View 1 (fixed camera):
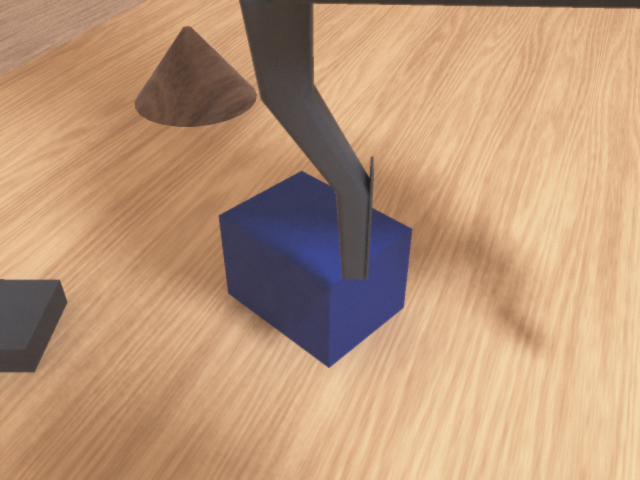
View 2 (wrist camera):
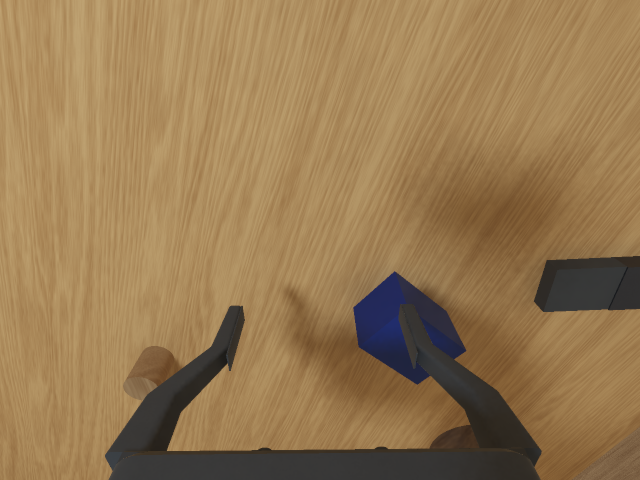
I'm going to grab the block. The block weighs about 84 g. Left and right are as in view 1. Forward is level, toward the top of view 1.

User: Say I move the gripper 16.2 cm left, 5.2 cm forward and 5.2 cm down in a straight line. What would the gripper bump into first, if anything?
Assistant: The block
